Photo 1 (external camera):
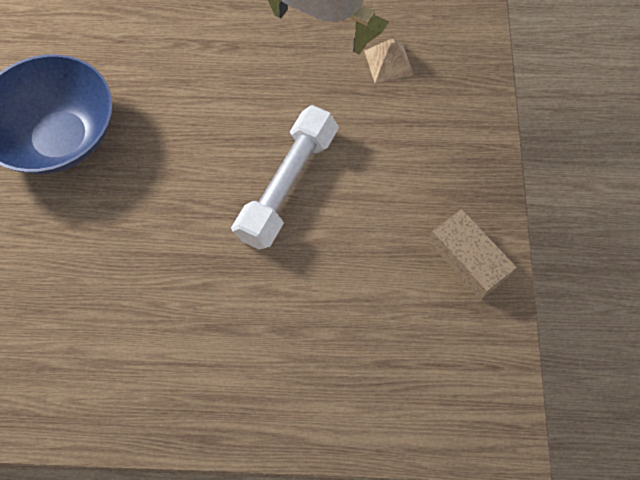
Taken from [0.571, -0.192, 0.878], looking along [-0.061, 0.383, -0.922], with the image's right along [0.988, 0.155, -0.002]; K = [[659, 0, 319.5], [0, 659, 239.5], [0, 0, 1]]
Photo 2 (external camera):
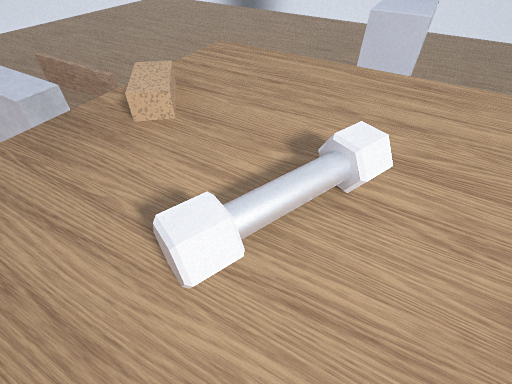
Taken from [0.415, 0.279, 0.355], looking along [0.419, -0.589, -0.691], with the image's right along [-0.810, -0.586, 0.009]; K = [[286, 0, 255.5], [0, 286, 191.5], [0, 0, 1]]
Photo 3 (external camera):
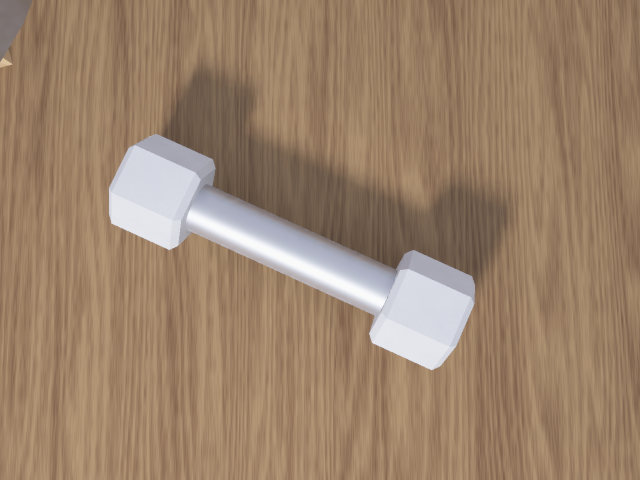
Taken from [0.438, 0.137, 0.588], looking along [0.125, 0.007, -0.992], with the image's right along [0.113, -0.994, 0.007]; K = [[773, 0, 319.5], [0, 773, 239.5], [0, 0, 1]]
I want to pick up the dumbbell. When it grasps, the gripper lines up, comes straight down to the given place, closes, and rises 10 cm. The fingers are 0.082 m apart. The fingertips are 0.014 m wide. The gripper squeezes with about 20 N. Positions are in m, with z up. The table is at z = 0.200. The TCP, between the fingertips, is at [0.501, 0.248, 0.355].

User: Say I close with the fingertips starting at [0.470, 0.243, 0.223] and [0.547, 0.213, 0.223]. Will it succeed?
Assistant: No.
